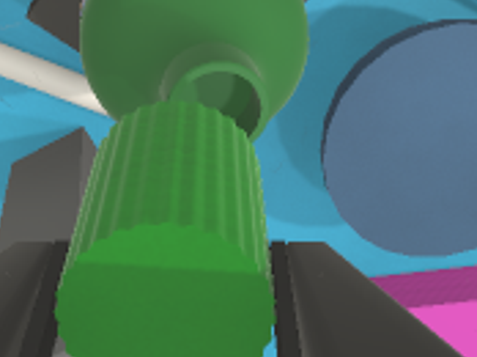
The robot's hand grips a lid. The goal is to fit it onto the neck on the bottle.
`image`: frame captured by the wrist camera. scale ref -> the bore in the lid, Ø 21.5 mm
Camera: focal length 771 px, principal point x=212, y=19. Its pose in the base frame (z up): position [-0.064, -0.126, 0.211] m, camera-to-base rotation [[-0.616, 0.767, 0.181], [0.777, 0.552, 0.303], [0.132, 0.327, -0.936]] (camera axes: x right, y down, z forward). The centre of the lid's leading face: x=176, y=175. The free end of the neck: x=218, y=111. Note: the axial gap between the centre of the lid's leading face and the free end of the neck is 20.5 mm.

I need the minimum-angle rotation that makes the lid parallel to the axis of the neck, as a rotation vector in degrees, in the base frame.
[-6, -5, 0]
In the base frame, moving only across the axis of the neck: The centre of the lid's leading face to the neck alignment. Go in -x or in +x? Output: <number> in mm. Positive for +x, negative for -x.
-6.2
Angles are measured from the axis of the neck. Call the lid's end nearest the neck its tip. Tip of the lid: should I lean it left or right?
Left.
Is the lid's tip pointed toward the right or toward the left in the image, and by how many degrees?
Toward the right, 7.5°
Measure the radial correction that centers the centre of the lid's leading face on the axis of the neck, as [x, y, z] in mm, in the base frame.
[-6.2, 7.1, 0.0]
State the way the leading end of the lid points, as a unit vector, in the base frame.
[-0.09, 0.10, -0.99]
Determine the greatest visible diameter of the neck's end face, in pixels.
107 px
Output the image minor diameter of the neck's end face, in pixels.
95 px
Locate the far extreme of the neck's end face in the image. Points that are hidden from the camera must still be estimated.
x=228, y=157
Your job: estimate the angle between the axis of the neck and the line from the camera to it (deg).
27.2 degrees
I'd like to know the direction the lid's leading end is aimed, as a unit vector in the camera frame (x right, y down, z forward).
[0.00, -0.34, 0.94]
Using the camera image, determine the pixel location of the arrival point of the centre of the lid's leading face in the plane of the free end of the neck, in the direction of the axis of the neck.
x=166, y=117
